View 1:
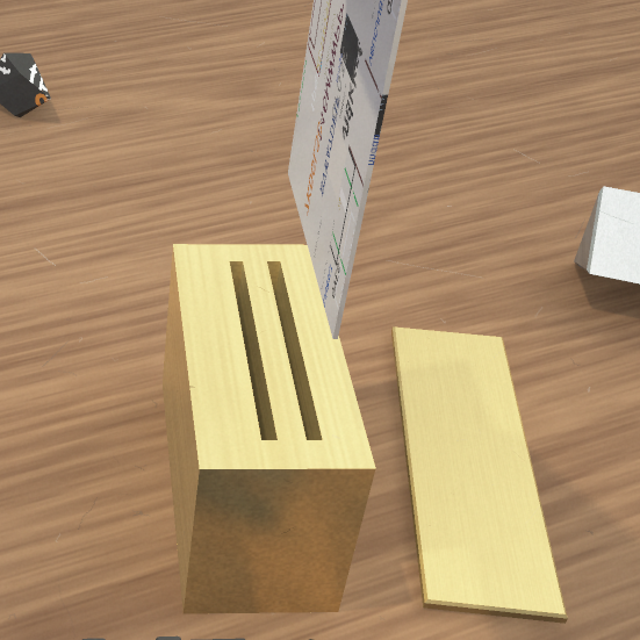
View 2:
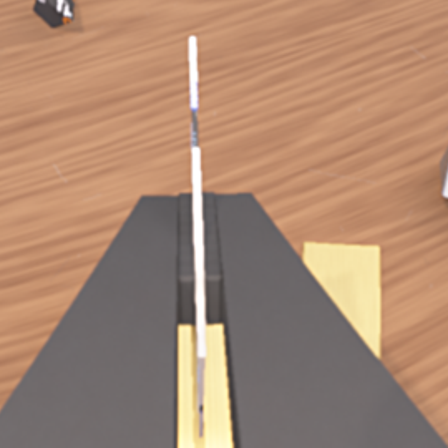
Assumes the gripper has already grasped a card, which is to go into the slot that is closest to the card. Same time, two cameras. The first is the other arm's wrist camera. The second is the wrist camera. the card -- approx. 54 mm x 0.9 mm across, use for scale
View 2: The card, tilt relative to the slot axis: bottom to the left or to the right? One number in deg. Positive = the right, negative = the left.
0.0
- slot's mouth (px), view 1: (292, 342)
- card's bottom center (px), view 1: (310, 249)
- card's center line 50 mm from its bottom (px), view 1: (351, 11)
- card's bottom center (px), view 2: (198, 336)
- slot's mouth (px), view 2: (197, 358)
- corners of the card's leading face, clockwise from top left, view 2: (194, 246), (197, 246), (203, 432), (199, 432)
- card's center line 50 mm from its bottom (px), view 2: (197, 266)
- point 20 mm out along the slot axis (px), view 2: (196, 341)
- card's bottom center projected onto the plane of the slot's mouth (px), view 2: (198, 358)
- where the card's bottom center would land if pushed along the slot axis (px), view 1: (294, 342)
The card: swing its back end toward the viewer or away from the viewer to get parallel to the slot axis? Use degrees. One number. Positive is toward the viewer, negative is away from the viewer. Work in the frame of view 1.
0.0
